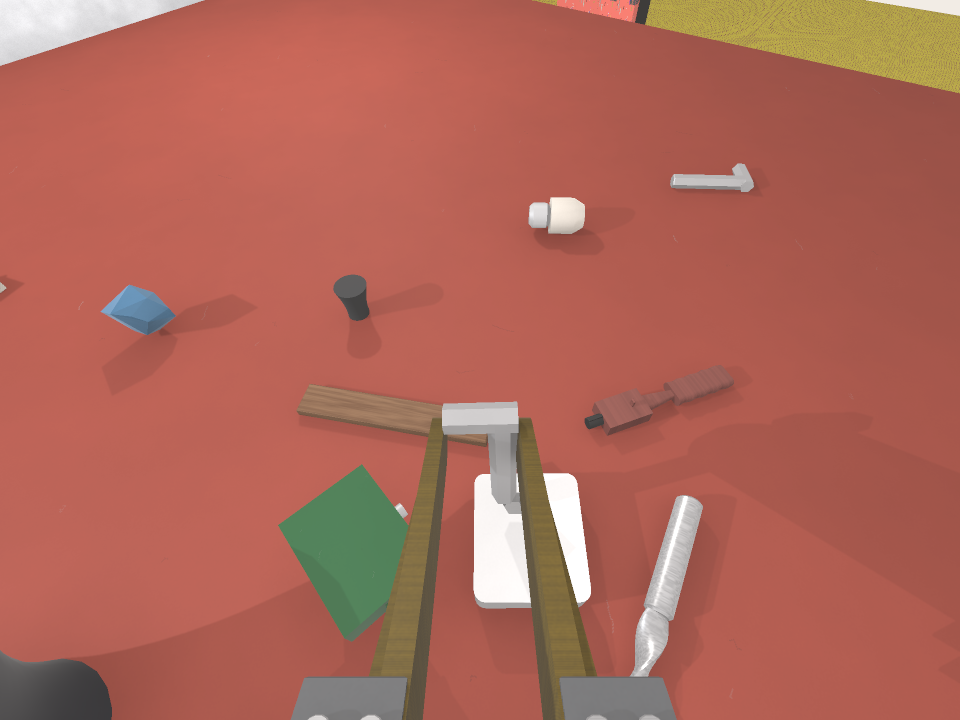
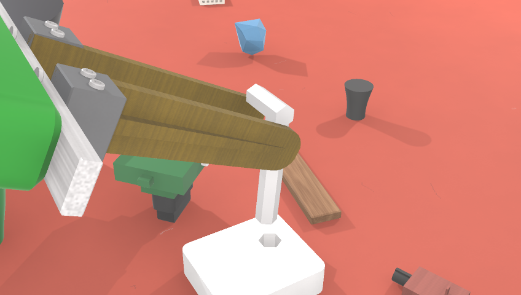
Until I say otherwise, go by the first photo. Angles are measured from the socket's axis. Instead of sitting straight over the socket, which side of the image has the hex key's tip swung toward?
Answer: Right
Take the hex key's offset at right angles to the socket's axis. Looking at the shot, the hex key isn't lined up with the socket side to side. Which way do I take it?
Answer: Right
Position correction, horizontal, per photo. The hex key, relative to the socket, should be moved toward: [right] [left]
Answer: Right
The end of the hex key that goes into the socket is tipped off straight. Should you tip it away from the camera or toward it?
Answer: away
